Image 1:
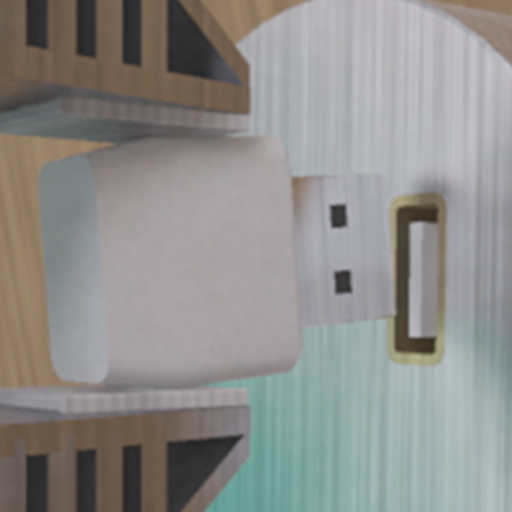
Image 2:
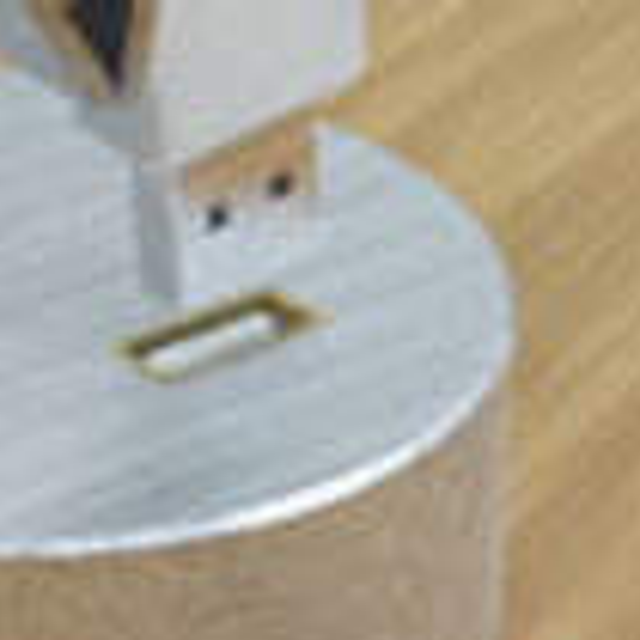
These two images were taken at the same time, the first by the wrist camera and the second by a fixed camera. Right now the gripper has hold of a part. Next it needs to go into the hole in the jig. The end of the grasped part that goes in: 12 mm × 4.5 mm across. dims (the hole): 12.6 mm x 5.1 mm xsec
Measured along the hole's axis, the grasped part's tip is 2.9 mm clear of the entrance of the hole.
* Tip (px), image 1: (374, 245)
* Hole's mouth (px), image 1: (416, 279)
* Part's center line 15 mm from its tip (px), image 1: (230, 257)
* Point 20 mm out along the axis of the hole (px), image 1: (223, 273)
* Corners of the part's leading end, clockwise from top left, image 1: (351, 176), (388, 171), (397, 317), (361, 317)
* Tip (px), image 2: (232, 268)
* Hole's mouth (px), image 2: (218, 334)
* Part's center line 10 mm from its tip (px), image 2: (221, 128)
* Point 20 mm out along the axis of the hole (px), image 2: (221, 39)
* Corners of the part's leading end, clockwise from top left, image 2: (138, 292), (278, 221), (325, 245), (184, 317)
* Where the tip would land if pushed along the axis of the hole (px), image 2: (231, 310)
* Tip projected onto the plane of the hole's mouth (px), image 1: (400, 247)
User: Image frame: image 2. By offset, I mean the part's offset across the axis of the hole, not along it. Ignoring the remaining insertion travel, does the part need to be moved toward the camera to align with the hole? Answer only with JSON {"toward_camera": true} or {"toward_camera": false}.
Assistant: {"toward_camera": true}
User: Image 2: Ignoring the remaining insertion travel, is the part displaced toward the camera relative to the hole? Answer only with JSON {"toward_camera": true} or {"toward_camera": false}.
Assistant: {"toward_camera": false}
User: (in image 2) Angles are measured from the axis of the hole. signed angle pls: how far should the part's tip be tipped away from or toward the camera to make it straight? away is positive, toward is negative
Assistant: -3.6°
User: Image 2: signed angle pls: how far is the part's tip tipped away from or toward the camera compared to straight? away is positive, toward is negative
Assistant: +3.6°
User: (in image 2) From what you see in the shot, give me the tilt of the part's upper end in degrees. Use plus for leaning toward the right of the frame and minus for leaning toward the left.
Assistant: -4.2°
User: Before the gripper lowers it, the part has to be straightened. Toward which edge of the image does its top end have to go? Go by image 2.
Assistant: Right
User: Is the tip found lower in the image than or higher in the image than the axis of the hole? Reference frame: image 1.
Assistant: Higher
